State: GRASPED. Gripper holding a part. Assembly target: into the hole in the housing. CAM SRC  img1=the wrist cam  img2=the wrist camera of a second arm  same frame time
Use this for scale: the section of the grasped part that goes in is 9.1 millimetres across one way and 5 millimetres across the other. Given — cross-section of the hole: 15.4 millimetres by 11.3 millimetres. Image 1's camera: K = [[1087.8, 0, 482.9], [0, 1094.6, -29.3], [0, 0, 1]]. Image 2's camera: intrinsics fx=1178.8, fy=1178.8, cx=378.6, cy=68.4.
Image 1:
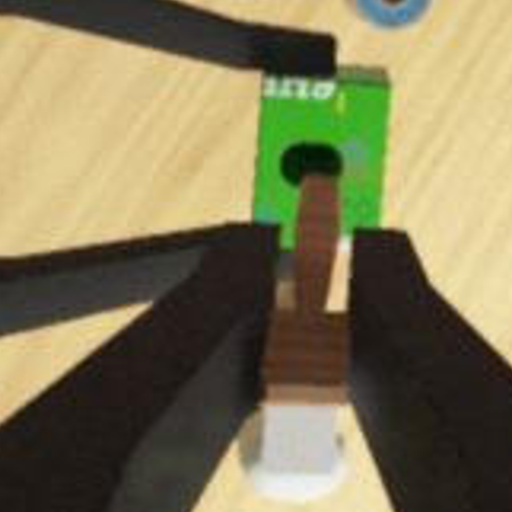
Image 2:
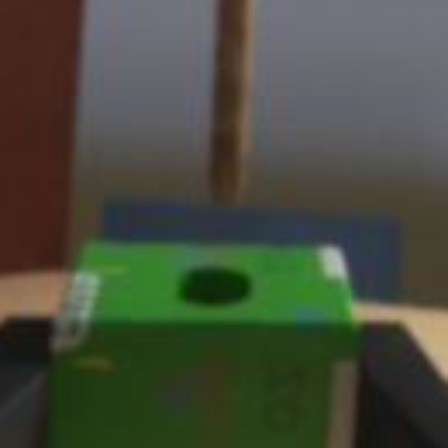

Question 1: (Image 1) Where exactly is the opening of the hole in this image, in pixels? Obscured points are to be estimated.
[311, 165]

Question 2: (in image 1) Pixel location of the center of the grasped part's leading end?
[321, 182]

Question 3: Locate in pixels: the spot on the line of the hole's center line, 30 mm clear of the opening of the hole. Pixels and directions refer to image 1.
[307, 194]

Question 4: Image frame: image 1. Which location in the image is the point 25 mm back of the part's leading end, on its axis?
[319, 209]

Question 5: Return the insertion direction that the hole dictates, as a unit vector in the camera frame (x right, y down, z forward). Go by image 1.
[-0.13, -0.03, 0.99]

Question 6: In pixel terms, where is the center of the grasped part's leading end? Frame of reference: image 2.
[225, 203]

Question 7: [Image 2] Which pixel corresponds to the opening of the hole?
[212, 286]

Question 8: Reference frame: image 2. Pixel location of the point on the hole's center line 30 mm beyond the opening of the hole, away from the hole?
[221, 84]

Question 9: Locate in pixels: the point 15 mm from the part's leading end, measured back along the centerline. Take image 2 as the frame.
[229, 103]

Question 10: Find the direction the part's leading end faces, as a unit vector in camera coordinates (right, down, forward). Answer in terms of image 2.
[-0.07, 0.98, 0.18]

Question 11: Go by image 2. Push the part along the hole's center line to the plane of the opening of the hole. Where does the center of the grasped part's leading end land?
[222, 279]

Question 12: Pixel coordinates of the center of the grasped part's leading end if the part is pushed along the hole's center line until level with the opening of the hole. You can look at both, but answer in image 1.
[322, 171]

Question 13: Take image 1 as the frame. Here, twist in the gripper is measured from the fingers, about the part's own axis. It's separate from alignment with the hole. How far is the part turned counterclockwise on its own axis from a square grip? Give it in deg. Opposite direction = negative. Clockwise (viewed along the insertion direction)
0

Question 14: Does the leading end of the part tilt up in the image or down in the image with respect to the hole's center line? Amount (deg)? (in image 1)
0°

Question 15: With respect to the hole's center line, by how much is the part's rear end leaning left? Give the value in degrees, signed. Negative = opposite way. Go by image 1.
0

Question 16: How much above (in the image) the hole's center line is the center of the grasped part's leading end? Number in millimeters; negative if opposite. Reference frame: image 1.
-2

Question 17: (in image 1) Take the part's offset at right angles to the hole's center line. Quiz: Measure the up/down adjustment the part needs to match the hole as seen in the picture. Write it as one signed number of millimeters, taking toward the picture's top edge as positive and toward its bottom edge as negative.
+2 mm

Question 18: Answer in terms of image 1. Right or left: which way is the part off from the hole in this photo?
It's off to the right.

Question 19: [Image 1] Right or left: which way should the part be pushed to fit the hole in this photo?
It should be pushed to the left.
